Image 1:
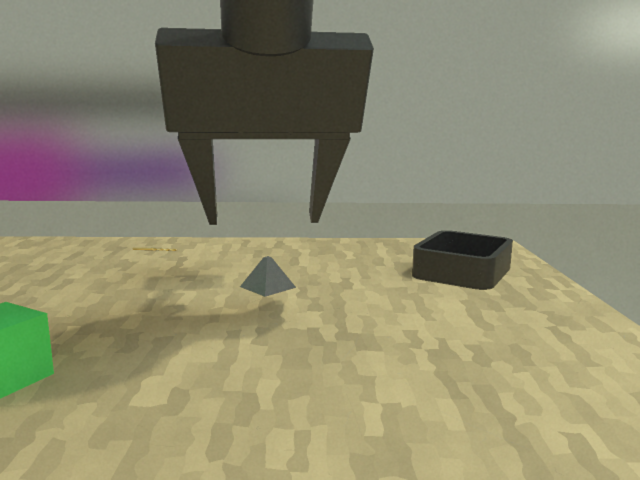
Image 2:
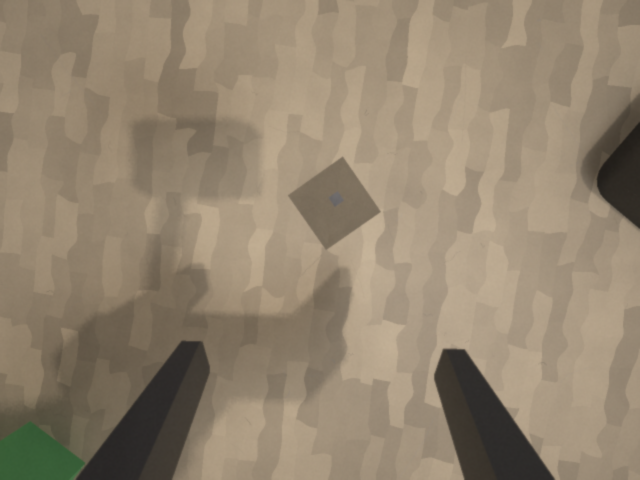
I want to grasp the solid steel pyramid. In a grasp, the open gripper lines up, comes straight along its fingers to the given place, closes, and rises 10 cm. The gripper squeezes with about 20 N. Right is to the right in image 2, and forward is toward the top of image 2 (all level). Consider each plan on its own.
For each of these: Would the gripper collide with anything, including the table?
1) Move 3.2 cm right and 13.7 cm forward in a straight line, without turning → No.
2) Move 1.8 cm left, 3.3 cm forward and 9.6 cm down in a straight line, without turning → Yes.
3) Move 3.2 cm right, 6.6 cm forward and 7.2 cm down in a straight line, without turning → Yes.
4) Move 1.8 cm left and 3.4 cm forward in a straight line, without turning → No.
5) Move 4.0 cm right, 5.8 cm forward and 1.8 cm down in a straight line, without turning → No.
